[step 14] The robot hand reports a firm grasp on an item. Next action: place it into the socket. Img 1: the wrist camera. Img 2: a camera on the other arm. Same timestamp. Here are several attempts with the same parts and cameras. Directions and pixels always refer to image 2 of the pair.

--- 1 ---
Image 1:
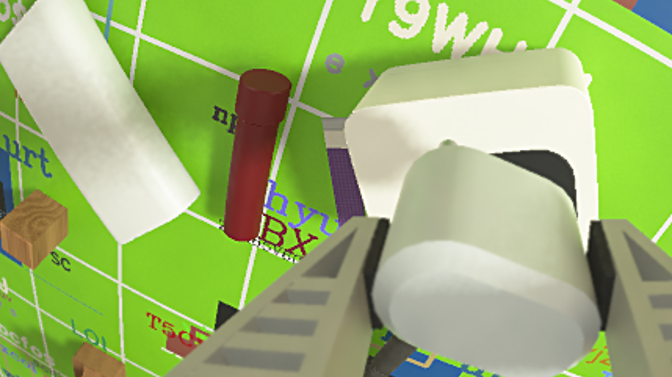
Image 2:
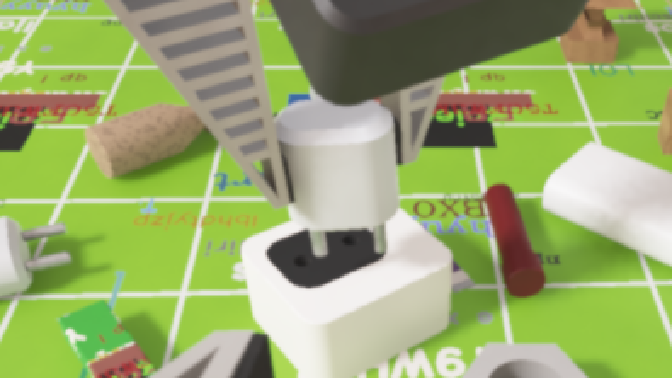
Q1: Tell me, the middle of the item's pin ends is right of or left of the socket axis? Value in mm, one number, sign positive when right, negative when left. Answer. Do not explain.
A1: 7.9

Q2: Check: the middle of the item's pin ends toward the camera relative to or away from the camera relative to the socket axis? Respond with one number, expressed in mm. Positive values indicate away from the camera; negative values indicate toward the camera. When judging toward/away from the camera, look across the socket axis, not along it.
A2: -16.1

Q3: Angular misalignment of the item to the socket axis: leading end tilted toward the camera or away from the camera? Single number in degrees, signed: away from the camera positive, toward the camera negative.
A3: 3
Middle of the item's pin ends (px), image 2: (351, 251)
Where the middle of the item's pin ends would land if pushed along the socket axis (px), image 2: (353, 279)
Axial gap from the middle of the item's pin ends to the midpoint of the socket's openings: 12.1 mm

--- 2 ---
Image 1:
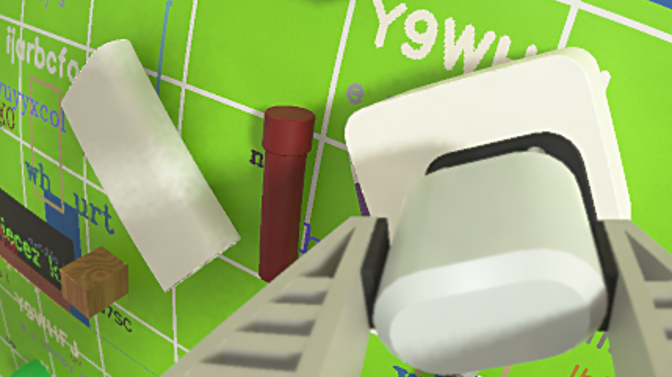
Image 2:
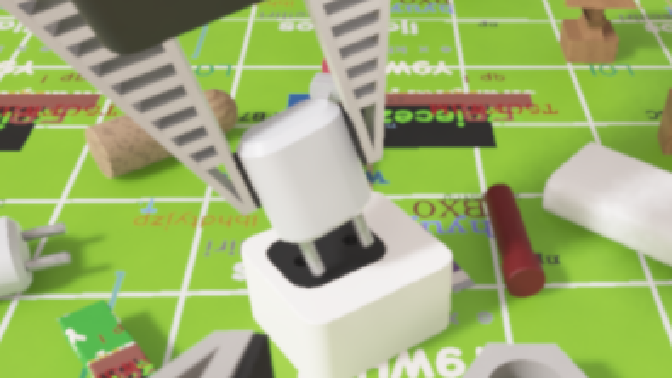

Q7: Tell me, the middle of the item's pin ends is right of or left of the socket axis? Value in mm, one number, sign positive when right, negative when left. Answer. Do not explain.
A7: 5.3

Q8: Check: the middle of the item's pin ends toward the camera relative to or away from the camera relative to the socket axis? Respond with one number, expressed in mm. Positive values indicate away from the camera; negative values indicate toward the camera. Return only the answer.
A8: -9.4

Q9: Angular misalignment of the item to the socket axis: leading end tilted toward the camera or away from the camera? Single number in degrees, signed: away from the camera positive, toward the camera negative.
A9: -7
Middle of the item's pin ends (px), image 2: (343, 257)
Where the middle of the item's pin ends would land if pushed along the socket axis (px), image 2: (344, 267)
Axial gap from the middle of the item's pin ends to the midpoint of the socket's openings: 4.1 mm

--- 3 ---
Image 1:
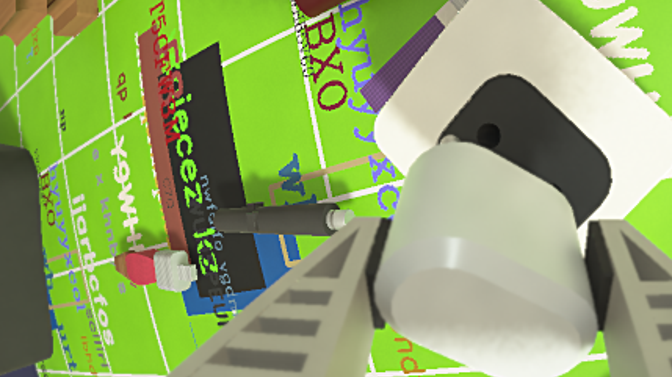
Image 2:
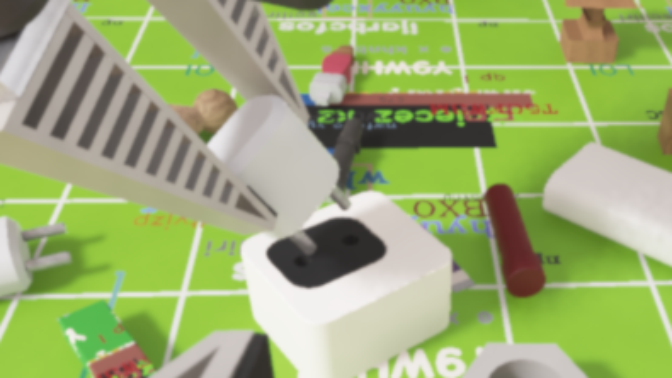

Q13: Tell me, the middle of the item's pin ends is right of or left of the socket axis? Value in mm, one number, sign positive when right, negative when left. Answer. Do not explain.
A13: 1.6

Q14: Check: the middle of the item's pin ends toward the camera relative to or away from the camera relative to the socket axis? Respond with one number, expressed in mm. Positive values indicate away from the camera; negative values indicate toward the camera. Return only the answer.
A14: 4.1

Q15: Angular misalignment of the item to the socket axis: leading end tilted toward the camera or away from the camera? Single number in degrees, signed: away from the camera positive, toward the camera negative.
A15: 11
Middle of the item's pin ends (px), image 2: (329, 228)
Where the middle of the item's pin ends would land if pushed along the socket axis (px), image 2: (330, 242)
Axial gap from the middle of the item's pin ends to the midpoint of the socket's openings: 6.2 mm

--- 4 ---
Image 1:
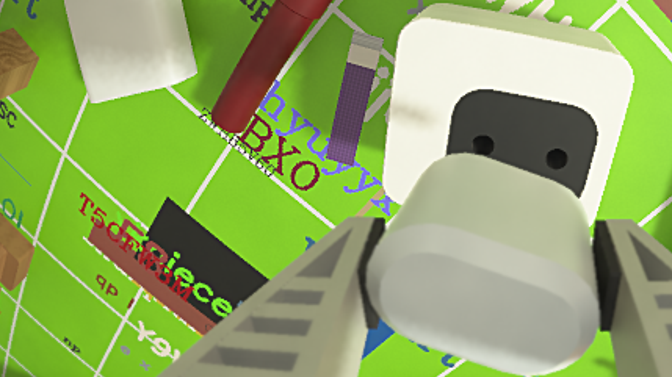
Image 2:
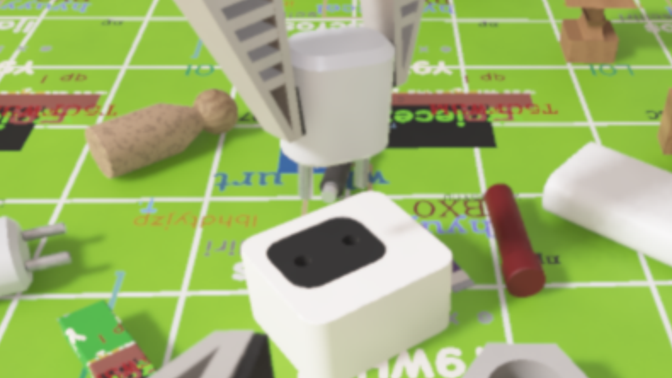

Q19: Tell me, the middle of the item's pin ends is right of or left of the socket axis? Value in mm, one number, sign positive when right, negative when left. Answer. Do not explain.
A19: 4.0

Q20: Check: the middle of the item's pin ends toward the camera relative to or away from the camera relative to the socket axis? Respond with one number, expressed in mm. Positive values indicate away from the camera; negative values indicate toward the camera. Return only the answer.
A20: -0.7

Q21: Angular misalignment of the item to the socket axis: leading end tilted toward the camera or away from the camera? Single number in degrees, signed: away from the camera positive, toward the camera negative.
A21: 1
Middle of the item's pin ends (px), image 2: (333, 190)
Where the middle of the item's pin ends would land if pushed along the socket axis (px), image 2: (338, 250)
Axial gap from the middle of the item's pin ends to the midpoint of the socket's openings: 24.4 mm

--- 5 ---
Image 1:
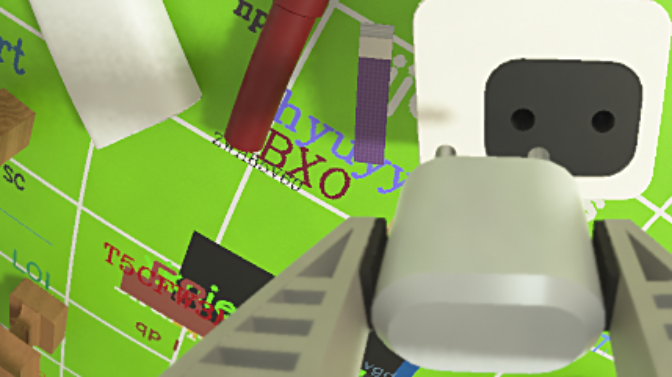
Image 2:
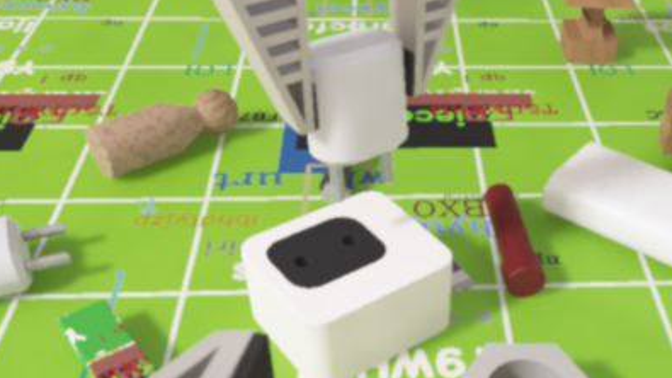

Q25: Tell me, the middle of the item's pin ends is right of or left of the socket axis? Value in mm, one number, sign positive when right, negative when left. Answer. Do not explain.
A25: 14.0

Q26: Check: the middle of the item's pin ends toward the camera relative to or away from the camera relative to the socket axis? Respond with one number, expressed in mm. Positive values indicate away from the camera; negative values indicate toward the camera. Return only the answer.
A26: 9.1

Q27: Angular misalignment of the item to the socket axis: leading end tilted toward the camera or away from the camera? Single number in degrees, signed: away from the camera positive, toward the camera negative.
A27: -5
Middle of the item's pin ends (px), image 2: (364, 190)
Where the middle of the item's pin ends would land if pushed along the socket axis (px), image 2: (366, 231)
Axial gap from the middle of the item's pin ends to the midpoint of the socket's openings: 17.1 mm
